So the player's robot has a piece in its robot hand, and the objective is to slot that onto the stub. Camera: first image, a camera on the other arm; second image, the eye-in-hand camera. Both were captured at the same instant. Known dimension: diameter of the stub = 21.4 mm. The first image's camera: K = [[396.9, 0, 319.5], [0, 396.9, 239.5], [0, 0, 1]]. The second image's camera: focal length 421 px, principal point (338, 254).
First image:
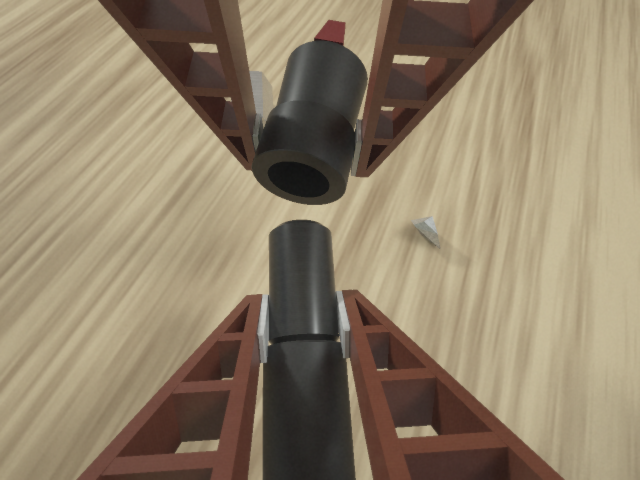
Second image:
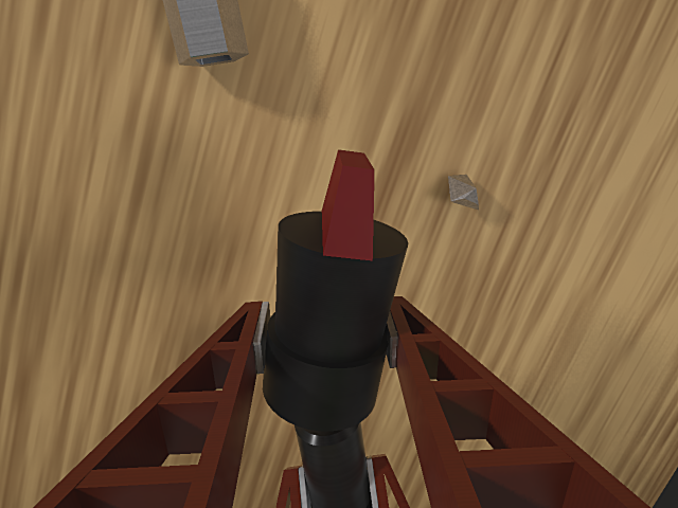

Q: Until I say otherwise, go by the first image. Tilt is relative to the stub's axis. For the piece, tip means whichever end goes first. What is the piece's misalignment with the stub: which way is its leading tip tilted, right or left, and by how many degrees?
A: Left, 14.9 degrees
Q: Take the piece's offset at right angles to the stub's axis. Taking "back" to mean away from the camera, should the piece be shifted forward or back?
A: back
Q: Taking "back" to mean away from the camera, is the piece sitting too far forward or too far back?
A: too far forward
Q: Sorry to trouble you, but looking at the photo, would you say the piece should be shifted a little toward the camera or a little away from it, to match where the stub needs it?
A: away
